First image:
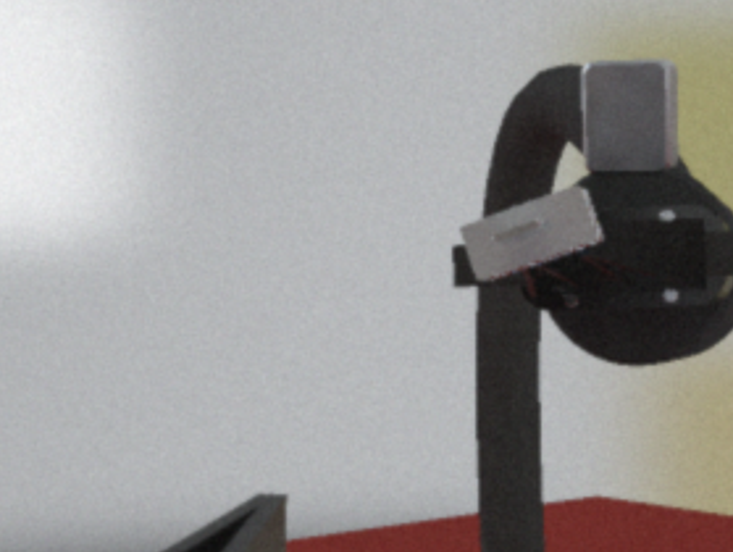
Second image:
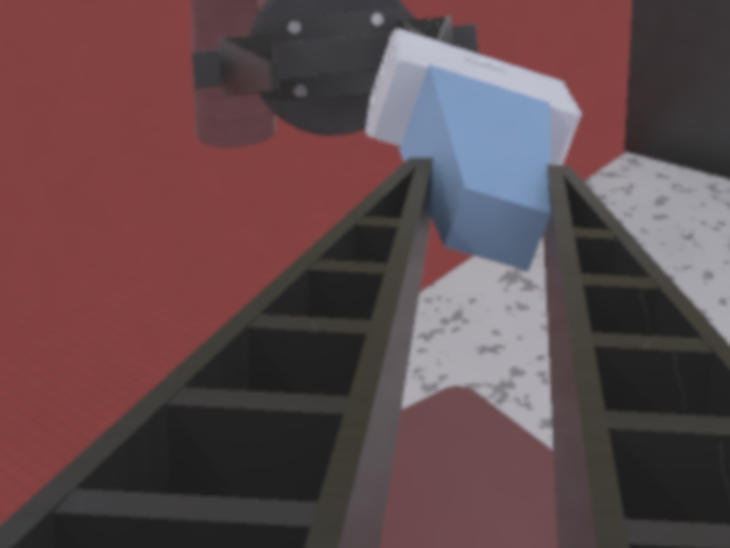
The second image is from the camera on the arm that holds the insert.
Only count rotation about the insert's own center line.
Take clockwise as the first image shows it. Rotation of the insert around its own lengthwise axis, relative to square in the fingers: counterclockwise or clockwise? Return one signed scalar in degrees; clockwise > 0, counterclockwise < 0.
-16.4
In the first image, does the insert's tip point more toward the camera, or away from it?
Toward
